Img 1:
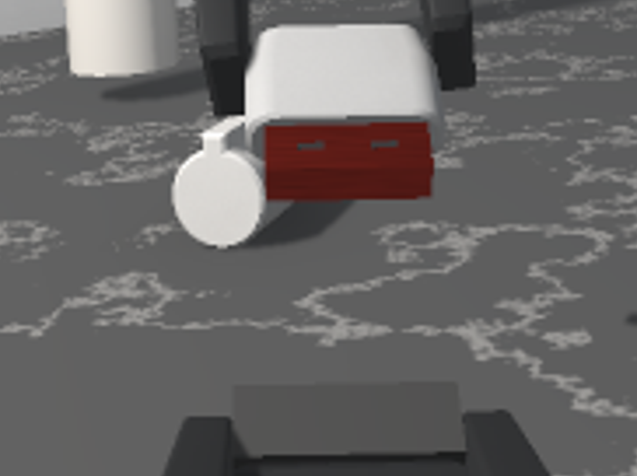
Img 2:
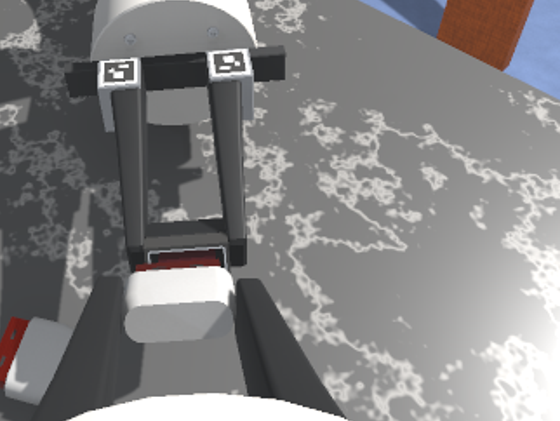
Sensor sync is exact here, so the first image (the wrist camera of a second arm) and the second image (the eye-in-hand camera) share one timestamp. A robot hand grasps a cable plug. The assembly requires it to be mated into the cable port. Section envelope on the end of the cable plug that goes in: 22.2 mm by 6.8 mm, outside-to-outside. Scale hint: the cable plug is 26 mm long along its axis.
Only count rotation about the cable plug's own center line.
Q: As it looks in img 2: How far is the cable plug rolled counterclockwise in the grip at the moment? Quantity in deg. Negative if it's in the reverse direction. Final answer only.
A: 6
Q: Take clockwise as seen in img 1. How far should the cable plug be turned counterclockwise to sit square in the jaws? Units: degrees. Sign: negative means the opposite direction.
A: 6
